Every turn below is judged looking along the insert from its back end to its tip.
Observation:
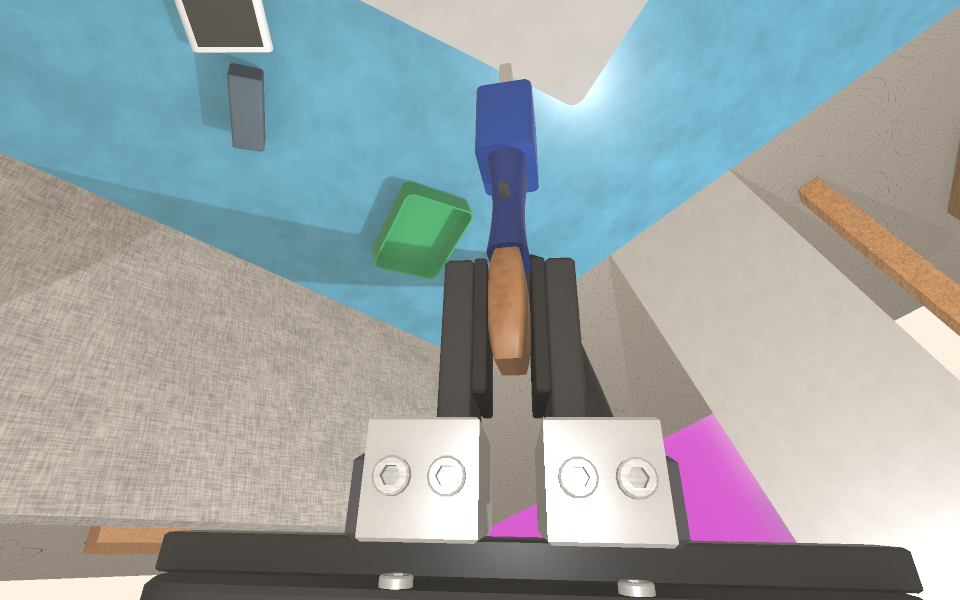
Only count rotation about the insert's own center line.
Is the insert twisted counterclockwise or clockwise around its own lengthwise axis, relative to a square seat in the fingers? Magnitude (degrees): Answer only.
Counterclockwise, 6°

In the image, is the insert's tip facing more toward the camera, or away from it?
Away
